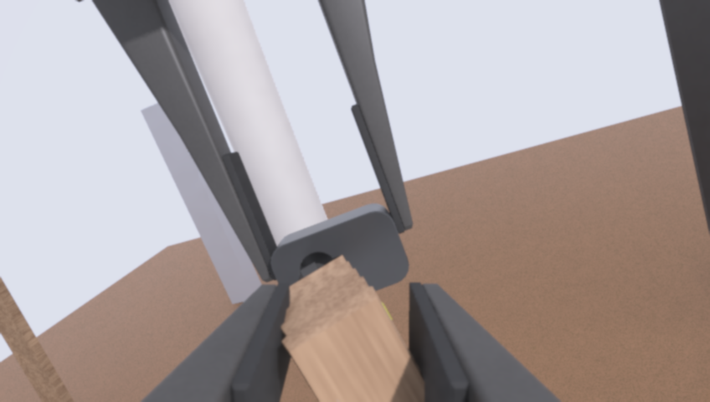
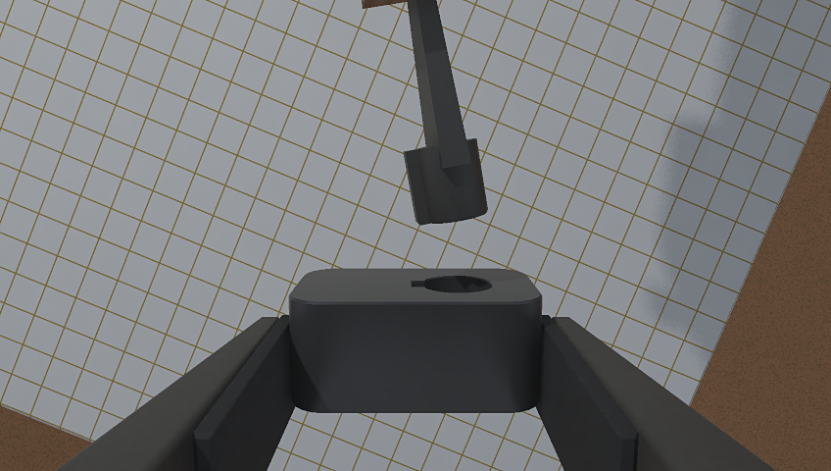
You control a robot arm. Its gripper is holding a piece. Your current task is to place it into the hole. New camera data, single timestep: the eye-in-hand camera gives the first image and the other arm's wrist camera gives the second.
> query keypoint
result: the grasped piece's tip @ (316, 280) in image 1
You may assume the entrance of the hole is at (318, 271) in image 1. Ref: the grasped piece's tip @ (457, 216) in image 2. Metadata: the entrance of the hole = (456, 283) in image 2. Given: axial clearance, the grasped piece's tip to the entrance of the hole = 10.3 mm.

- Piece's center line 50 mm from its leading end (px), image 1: (346, 341)
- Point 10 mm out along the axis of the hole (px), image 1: (316, 281)
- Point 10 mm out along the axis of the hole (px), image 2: (457, 218)
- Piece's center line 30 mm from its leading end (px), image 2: (422, 9)
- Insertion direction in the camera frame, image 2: [0.00, 0.99, 0.16]
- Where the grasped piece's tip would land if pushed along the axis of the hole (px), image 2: (456, 283)
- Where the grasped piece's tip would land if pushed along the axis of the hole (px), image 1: (318, 270)
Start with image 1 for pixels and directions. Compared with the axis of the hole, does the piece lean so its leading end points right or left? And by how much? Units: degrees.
Left, 8°
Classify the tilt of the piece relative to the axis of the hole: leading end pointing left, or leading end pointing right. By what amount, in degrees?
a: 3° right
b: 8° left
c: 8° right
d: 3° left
b
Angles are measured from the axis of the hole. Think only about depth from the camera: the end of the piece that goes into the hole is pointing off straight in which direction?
Away from the camera
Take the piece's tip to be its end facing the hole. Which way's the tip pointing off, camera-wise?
Away from the camera.
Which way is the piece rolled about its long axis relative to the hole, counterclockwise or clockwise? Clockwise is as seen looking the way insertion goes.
Counterclockwise
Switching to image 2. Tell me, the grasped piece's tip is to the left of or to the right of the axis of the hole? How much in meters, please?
0.000 m
